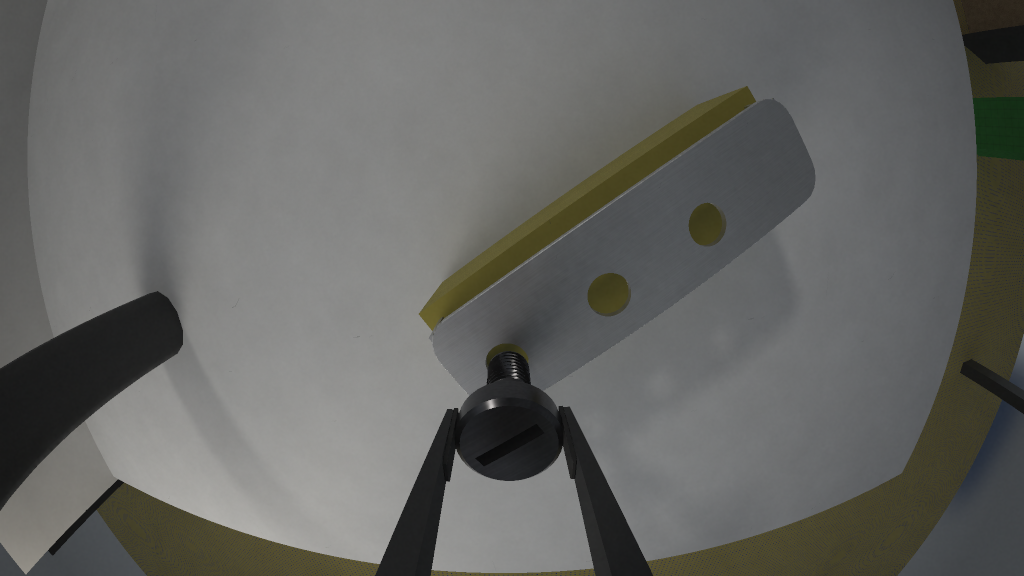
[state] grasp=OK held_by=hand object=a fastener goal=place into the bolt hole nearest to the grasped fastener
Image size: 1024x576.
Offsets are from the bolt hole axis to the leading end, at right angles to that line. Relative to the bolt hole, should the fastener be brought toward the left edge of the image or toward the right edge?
It should be brought toward the left edge.

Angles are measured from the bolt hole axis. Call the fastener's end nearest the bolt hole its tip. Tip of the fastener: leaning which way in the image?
Left

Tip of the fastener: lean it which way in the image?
Right
